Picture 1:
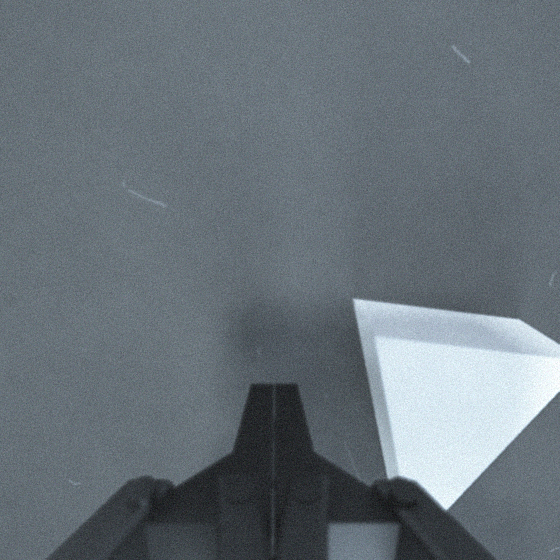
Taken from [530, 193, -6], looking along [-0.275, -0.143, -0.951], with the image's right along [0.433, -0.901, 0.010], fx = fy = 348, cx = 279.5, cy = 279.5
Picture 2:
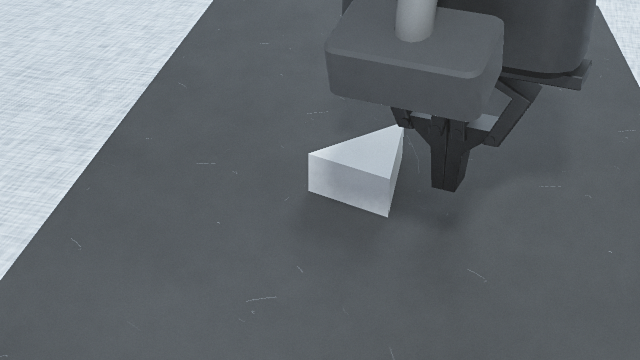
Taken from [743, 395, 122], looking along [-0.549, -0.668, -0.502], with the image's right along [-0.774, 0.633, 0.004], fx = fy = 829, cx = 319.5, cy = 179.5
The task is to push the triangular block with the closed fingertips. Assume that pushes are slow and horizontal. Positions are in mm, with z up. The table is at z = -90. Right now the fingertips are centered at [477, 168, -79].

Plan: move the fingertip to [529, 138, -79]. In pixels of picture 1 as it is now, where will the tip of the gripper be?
[497, 283]

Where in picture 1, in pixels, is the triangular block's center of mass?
[435, 395]

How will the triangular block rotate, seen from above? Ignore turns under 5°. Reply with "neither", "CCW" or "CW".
CW
